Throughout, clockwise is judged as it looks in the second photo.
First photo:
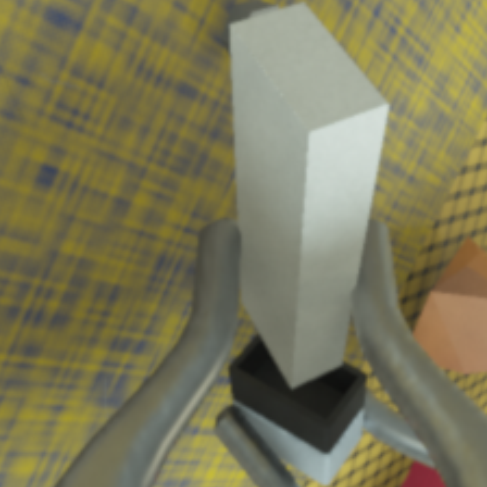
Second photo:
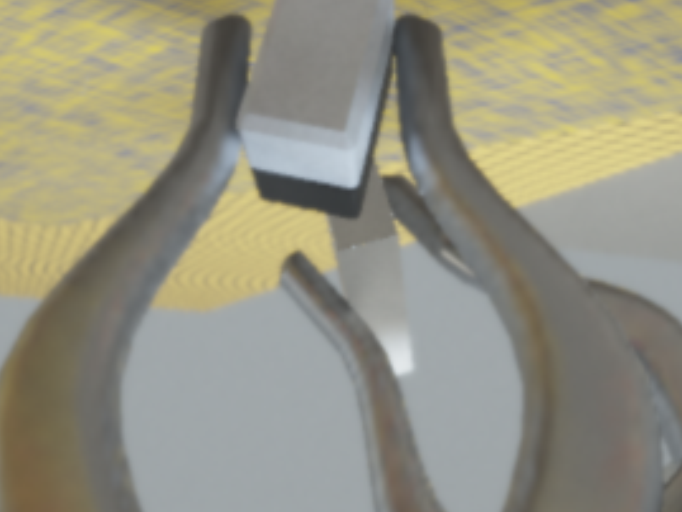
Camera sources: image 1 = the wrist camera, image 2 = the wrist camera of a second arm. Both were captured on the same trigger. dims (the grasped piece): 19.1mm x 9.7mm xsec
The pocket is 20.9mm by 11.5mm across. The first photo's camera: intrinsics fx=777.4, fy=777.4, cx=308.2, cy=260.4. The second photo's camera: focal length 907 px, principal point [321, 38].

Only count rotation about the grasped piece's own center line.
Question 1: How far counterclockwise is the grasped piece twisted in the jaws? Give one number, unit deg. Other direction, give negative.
-27
